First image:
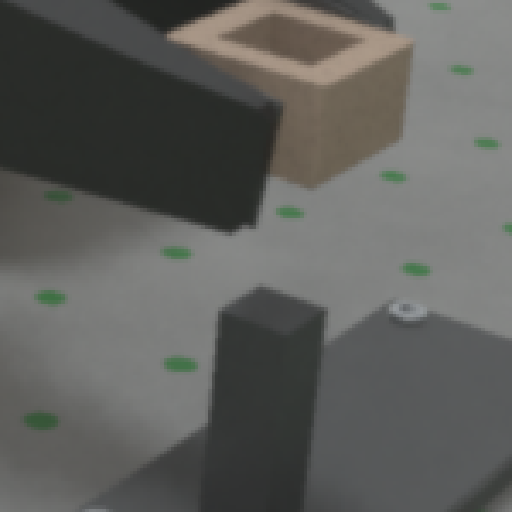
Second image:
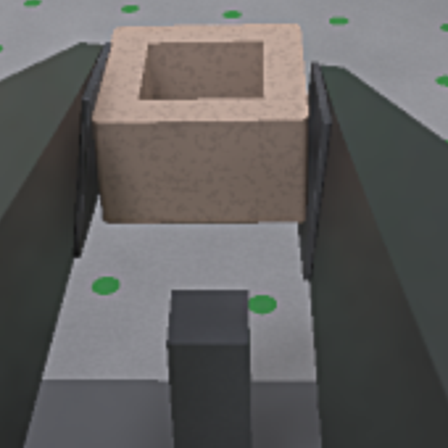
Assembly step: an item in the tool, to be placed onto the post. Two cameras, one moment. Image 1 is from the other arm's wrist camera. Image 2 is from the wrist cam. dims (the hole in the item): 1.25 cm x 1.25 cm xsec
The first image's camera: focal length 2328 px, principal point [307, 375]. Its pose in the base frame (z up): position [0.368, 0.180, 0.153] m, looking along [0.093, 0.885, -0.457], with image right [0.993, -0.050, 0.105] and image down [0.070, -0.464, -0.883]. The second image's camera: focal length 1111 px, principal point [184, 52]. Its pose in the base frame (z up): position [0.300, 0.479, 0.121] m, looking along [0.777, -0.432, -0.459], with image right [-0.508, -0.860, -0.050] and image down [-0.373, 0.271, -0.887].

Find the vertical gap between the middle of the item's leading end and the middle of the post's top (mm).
21.6

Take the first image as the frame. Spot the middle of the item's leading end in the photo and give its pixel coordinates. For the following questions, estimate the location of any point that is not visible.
[281, 139]

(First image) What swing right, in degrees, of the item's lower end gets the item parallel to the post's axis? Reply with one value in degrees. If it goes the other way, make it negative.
0

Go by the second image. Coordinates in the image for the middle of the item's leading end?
[207, 167]

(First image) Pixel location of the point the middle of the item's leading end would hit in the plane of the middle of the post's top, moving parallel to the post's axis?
[263, 309]

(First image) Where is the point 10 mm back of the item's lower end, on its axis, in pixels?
[290, 57]

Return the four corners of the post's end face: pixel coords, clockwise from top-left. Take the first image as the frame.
[218, 310], [260, 284], [327, 308], [286, 334]

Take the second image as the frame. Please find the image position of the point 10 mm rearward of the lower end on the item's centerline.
[204, 87]

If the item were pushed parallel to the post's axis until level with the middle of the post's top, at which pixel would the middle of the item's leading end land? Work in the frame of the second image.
[215, 321]

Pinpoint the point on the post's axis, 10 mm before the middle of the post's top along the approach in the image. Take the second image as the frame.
[205, 248]

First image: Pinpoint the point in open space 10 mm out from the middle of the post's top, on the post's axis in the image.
[281, 232]

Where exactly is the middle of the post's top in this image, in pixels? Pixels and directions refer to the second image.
[208, 316]

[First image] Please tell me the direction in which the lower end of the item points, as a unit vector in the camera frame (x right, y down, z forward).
[-0.10, 0.88, 0.46]

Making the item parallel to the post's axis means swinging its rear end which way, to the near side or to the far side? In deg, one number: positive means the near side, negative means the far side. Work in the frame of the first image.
0

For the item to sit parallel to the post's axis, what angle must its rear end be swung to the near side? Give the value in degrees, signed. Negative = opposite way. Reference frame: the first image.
0

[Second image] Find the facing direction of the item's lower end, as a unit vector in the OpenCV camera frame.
[0.05, 0.89, 0.46]

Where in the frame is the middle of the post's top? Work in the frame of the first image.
[273, 309]

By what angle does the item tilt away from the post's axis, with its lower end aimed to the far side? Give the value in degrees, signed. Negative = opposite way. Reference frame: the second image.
0
